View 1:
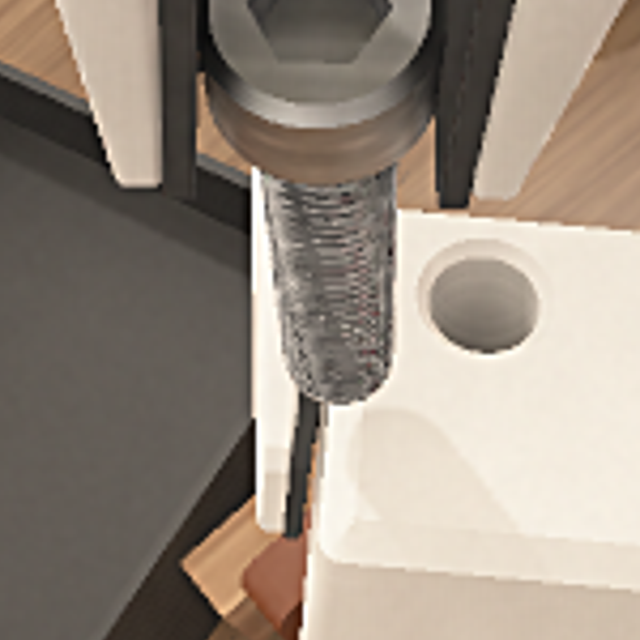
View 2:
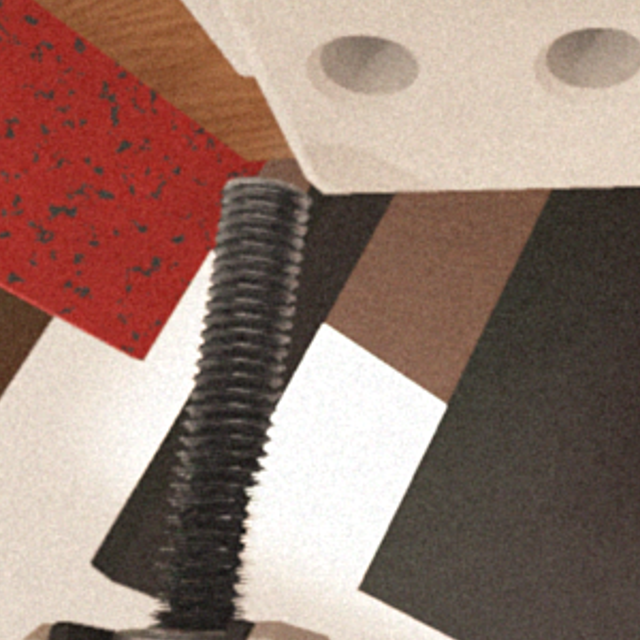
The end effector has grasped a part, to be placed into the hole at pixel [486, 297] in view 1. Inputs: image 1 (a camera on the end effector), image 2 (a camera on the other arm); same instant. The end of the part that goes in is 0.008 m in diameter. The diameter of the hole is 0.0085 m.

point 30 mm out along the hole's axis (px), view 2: (337, 410)
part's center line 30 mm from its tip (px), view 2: (213, 523)
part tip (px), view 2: (268, 191)
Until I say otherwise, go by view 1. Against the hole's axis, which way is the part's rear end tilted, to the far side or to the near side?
near side
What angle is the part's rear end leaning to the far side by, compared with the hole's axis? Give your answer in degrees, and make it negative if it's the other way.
-9.1
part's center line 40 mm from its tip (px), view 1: (322, 65)
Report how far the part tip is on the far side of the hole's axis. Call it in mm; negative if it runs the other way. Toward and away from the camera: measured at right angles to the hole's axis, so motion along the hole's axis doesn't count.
-10.7
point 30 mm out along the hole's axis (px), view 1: (554, 39)
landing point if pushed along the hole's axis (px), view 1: (333, 393)
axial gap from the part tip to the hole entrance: 5.7 mm
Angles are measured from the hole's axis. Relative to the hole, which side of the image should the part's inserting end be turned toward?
Left
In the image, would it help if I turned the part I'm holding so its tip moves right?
No
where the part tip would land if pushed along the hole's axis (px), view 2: (275, 140)
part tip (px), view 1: (338, 355)
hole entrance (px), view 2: (368, 75)
